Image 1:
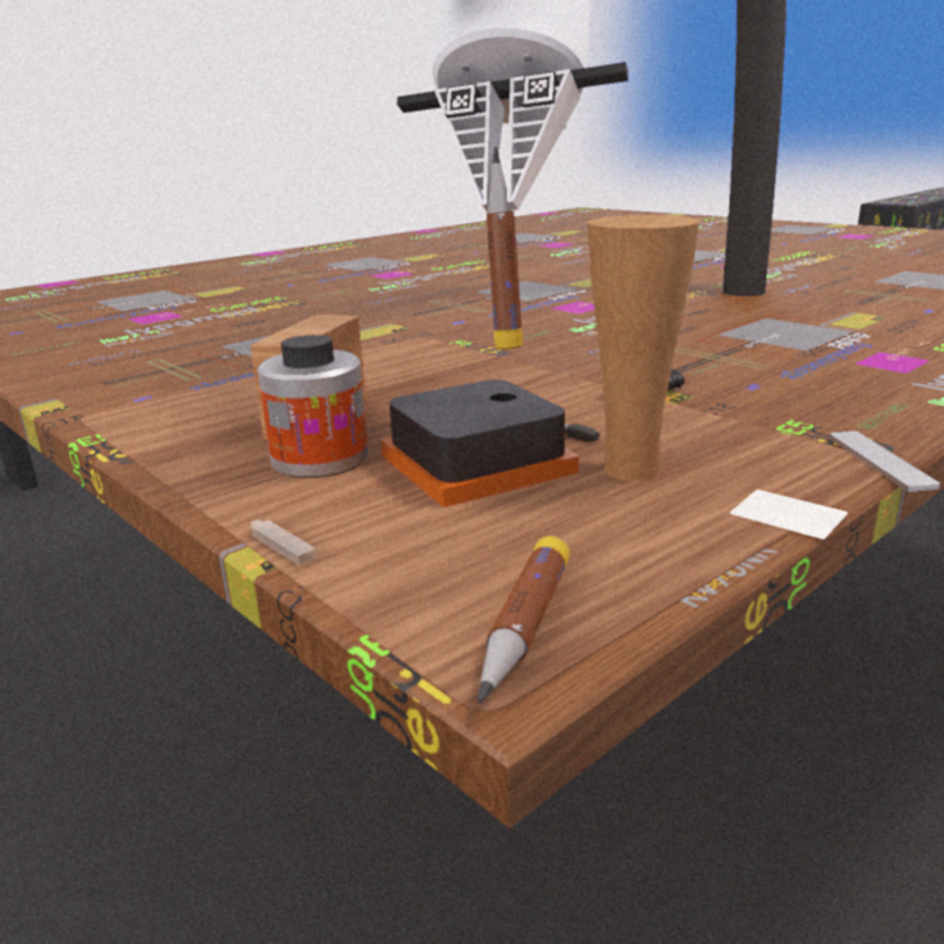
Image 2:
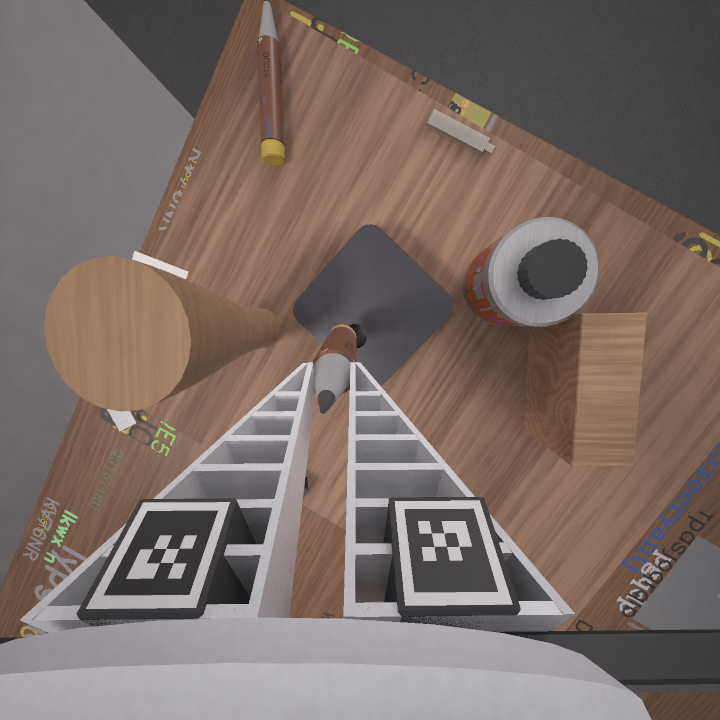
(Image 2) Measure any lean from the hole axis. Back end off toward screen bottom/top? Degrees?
Toward screen bottom, 6°
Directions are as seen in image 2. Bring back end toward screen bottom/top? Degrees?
Toward screen top, 6°
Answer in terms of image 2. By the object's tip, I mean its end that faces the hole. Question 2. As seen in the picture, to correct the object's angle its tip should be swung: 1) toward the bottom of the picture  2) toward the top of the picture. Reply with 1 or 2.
1
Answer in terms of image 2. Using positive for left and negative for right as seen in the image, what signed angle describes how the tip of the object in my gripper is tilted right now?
5°
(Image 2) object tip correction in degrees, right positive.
5
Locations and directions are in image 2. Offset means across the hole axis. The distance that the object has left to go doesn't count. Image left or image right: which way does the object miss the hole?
Image left
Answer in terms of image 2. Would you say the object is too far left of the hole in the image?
Yes
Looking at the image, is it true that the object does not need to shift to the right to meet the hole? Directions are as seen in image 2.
No
